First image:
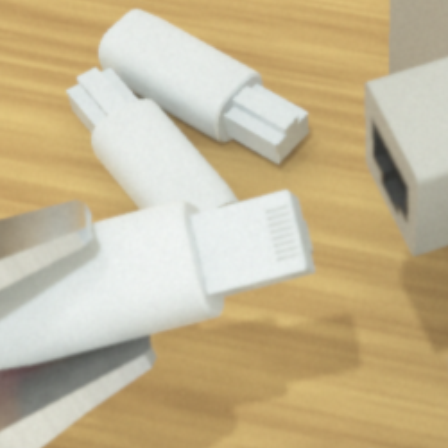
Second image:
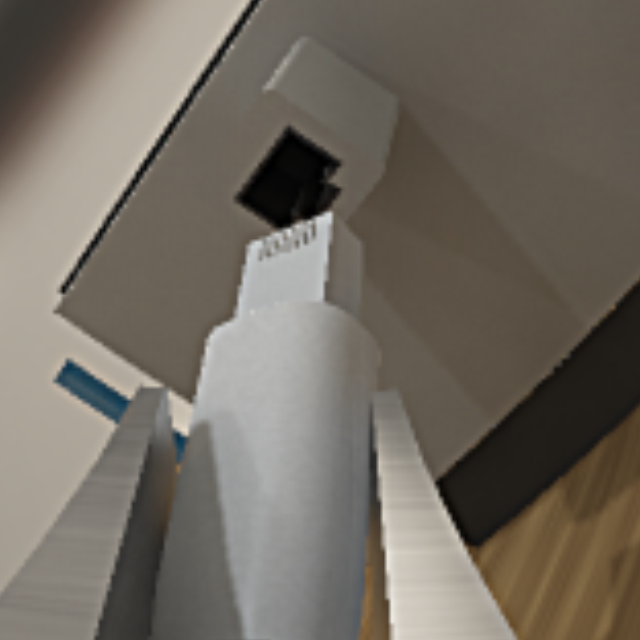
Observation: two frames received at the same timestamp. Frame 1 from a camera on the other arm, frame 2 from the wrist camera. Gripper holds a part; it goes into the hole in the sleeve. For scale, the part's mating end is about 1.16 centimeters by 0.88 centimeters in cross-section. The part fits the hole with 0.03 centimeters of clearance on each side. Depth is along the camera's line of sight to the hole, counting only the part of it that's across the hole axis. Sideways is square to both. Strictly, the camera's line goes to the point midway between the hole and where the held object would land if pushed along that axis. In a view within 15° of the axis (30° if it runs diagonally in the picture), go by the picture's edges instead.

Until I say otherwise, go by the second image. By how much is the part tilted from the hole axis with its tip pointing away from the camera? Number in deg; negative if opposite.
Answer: -17
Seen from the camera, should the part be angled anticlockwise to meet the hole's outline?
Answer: Yes
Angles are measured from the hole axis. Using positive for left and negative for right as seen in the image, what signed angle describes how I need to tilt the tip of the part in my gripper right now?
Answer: -10°
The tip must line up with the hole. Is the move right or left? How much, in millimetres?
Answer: Left, 5.2 mm
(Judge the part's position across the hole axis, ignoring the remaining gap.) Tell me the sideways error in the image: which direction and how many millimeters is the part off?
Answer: Right, 5.2 mm
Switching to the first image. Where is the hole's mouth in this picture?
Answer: (390, 171)
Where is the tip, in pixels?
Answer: (302, 231)
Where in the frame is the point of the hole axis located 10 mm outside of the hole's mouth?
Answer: (324, 192)
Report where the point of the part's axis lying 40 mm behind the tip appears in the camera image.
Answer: (46, 299)
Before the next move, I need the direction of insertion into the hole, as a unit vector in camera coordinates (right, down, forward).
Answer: [0.93, -0.33, 0.18]
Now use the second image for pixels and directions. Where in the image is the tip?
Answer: (306, 243)
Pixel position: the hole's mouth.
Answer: (286, 181)
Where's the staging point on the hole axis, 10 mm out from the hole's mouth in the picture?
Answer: (270, 214)
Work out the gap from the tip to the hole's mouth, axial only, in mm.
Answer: 14.4 mm
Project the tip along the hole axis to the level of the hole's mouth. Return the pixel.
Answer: (325, 193)
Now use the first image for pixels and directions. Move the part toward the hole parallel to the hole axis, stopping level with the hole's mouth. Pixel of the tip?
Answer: (394, 201)
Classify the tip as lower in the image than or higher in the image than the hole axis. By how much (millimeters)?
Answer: Lower, 4.4 mm
